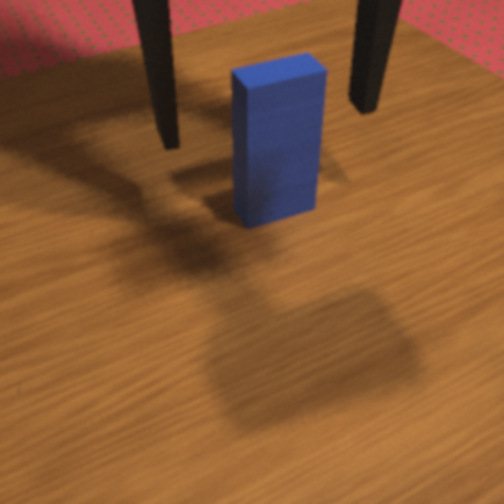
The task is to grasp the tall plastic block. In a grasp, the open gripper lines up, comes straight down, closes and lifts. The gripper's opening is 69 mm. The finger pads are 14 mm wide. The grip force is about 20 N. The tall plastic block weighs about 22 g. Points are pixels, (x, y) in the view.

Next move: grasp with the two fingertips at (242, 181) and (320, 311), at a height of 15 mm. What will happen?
A finger hits the tall plastic block on the way in.
